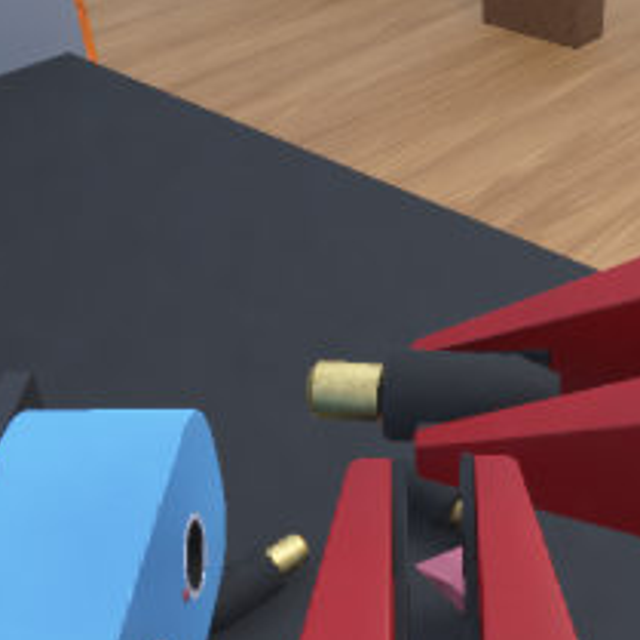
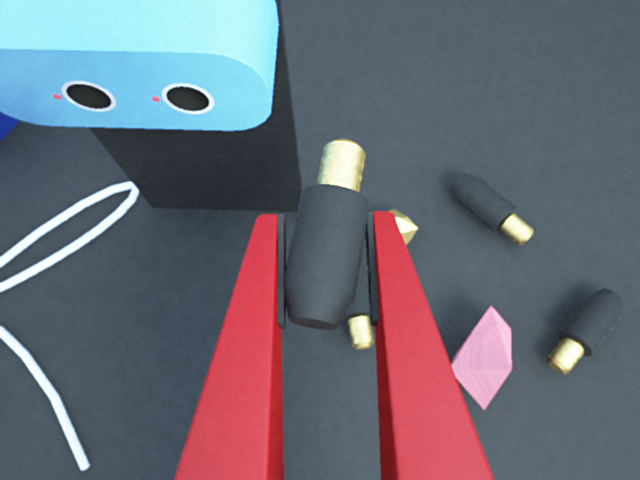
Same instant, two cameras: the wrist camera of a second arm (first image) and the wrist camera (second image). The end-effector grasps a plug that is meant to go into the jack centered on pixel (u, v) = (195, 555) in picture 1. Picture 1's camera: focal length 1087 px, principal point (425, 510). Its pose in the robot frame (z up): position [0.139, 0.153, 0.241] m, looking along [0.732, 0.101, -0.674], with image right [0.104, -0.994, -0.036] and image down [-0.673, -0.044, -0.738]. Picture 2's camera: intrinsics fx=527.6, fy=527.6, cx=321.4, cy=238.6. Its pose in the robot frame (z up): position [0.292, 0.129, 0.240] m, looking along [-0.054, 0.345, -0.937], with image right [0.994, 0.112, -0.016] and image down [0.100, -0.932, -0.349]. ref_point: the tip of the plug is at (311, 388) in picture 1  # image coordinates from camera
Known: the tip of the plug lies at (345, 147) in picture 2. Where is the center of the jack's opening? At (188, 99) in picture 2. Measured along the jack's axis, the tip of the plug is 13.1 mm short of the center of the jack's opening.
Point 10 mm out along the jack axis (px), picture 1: (262, 554)
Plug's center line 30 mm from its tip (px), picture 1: (483, 400)
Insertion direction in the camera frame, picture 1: [-1.00, 0.01, 0.05]
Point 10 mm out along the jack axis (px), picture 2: (182, 134)
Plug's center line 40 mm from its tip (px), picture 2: (314, 311)
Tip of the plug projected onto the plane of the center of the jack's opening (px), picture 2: (346, 99)
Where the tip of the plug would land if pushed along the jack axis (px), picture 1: (236, 389)
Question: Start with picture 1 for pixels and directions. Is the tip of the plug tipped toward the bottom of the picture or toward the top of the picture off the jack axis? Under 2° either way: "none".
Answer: Up
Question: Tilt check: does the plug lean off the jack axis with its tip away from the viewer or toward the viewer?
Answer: Away
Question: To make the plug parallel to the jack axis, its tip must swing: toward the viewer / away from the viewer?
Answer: Toward
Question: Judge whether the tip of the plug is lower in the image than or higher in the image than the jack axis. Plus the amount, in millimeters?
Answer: Higher, 26.3 mm
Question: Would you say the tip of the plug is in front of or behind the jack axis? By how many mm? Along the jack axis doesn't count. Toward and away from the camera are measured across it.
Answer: Behind, 29.4 mm
